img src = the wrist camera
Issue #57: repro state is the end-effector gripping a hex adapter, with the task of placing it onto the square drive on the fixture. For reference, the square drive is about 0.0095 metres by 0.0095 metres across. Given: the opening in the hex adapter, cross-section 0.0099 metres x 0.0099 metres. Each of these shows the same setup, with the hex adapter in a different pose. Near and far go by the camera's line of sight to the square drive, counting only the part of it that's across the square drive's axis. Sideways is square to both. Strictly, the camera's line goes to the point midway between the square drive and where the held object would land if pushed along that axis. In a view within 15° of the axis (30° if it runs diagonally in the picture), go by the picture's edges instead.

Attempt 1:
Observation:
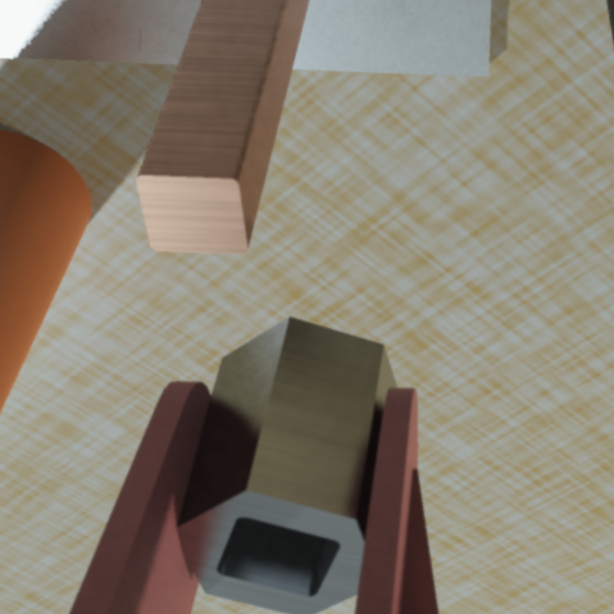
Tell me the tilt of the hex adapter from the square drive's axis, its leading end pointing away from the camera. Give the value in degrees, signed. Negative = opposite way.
+1
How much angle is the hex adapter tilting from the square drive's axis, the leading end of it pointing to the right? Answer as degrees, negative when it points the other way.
+2
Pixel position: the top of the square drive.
(193, 216)
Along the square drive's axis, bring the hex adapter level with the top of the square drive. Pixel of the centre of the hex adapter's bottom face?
(316, 377)

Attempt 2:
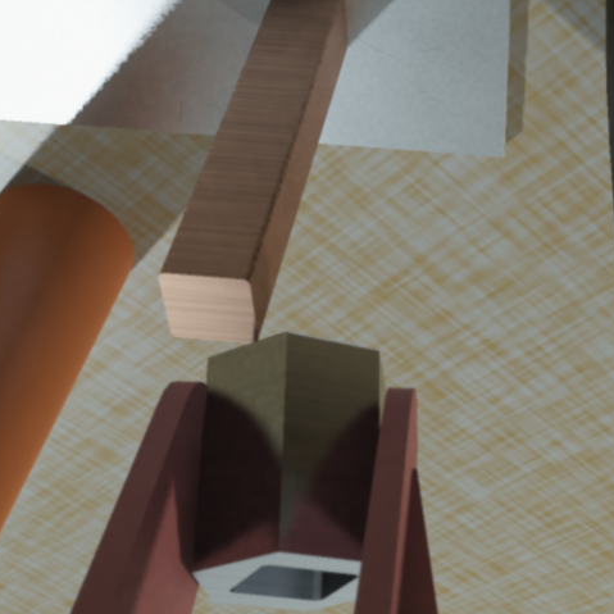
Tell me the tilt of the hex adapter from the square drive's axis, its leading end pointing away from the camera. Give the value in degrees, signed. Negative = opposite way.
-13
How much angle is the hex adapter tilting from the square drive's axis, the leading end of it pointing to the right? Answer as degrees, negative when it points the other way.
-12
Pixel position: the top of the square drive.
(209, 309)
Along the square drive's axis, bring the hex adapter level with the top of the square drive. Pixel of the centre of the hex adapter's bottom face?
(305, 352)

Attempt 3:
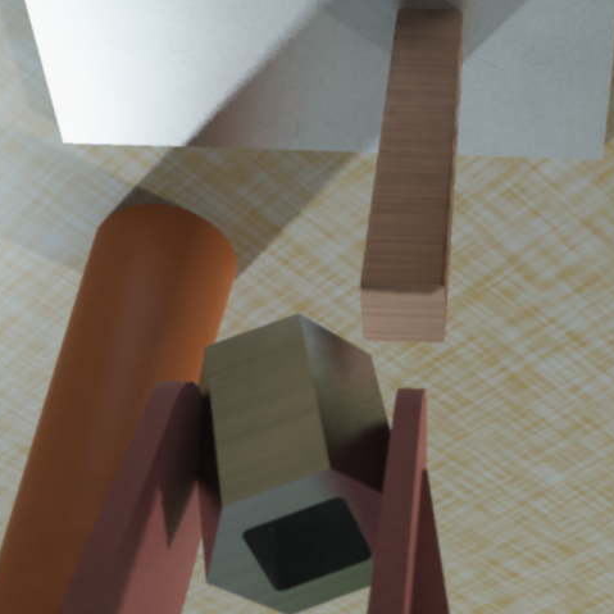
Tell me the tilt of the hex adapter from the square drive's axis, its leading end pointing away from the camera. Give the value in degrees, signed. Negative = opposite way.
+9
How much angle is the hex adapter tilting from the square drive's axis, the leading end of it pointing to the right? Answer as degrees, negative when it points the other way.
-14
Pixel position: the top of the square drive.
(403, 313)
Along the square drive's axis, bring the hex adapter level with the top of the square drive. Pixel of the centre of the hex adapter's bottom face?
(295, 309)

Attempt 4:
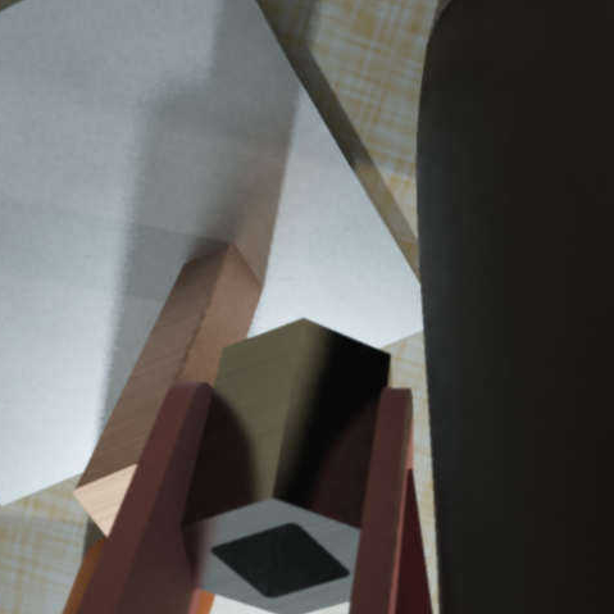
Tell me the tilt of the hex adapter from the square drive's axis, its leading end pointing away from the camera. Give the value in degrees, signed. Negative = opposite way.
-15
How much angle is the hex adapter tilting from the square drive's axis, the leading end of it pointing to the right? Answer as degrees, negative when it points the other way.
-5
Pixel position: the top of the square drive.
(128, 506)
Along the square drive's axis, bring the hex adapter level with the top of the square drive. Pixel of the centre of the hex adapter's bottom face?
(314, 365)

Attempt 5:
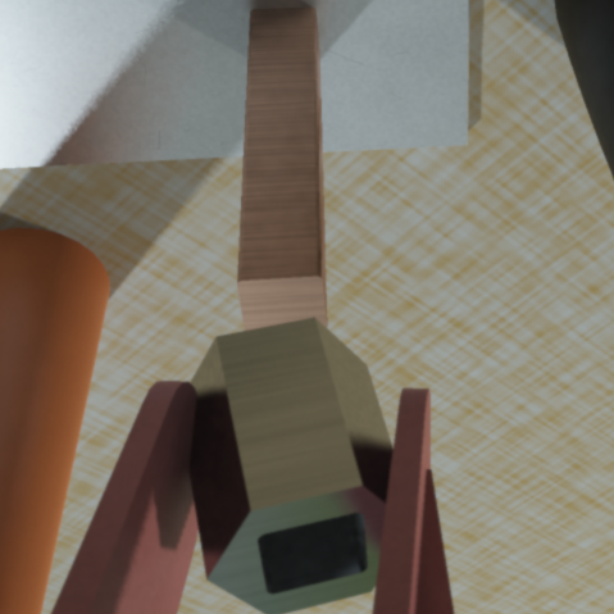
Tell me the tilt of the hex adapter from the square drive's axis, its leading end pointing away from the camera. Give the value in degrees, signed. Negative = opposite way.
+1
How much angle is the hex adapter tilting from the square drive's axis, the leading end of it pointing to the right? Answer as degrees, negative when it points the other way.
-10
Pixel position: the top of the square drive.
(283, 308)
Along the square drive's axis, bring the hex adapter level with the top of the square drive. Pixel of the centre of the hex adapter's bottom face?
(275, 301)

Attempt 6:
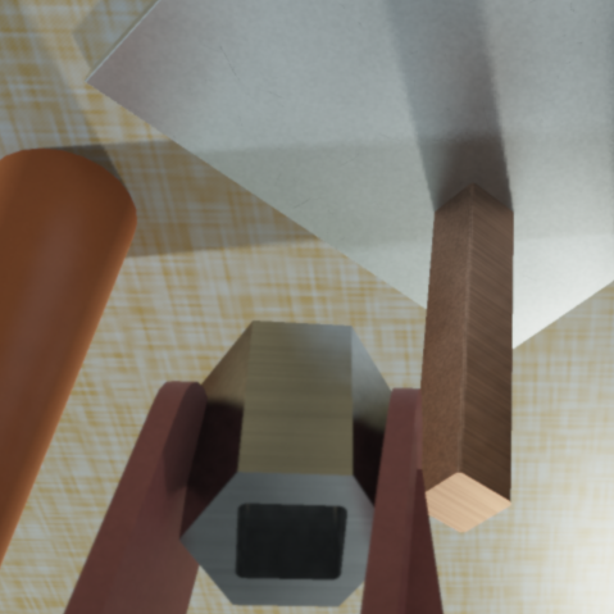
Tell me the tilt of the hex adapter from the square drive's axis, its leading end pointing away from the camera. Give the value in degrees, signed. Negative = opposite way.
+10
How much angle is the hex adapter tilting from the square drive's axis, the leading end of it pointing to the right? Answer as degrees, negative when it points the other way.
-5
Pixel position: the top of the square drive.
(460, 503)
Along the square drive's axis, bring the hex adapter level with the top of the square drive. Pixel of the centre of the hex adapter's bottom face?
(306, 338)

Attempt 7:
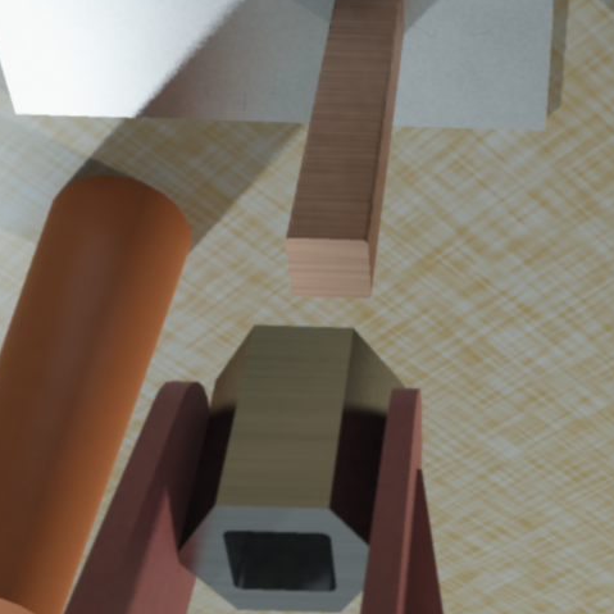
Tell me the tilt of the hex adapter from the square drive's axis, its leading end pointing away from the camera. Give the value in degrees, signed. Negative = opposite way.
0
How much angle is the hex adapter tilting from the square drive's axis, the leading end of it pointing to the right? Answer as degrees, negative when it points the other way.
0
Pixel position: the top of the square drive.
(329, 269)
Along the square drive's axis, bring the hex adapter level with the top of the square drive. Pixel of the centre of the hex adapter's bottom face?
(329, 269)

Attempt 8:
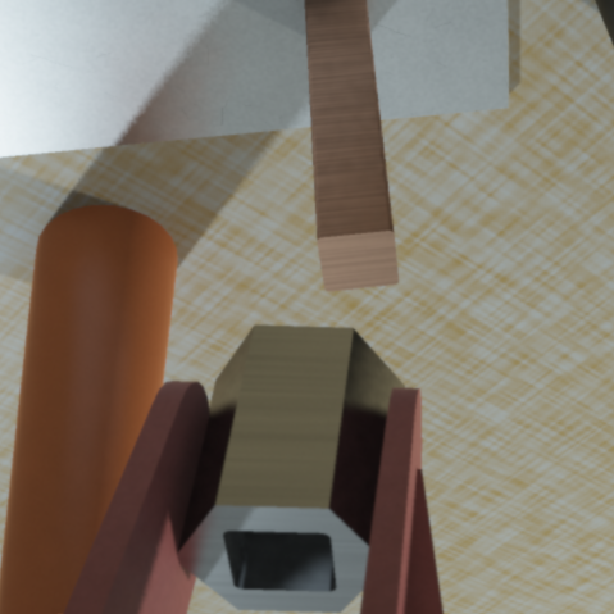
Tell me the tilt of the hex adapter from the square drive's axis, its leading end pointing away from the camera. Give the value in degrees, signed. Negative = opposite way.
+1
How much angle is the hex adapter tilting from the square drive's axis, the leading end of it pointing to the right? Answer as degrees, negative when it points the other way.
+9
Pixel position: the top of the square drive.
(358, 261)
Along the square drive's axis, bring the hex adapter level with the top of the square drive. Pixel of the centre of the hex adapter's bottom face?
(304, 223)
